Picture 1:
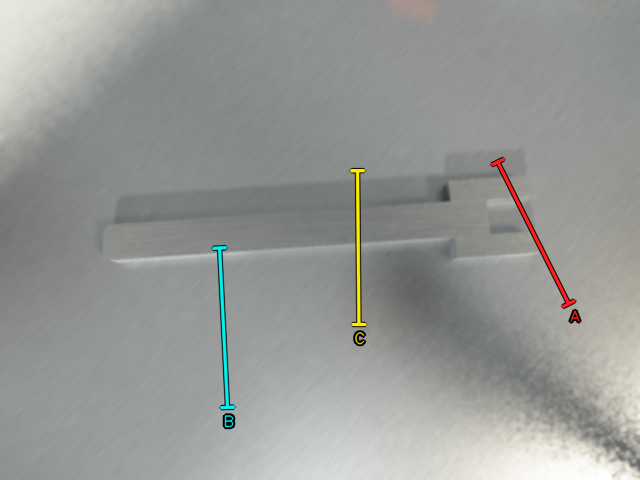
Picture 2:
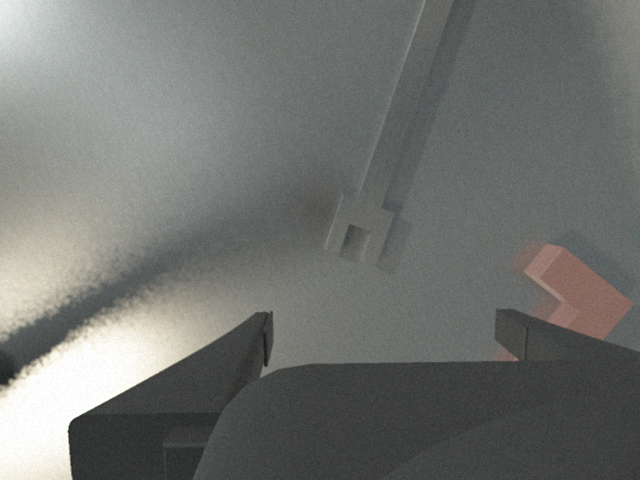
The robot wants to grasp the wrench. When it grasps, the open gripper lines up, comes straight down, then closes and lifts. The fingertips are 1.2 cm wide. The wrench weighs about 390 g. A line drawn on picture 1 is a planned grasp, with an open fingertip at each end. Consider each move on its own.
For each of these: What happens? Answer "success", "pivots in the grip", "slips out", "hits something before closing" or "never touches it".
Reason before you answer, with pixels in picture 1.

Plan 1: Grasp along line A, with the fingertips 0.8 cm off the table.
Open fingertips: (497, 162) and (568, 303)
Way in: clear.
The fingers overlap it by 0.3 cm from their tips.
Width at the pads: 1.3 cm
Once gripped, the pads press on it about 10° from head-on.
Weight: about 390 g
Center of mass: (339, 228), 9.4 cm horizontally from the middle of where it's gripped
That's more twist than the pads can resist.
Answer: pivots in the grip

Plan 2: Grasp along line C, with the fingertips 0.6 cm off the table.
Open fingertips: (358, 324) and (357, 170)
Way in: clear.
The fingers overlap it by 0.5 cm from their tips.
Width at the pads: 1.8 cm
Once gripped, the pads press on it head-on.
Weight: about 390 g
Center of mass: (339, 228), 1.0 cm horizontally from the middle of where it's gripped
The pads can hold that.
Answer: success
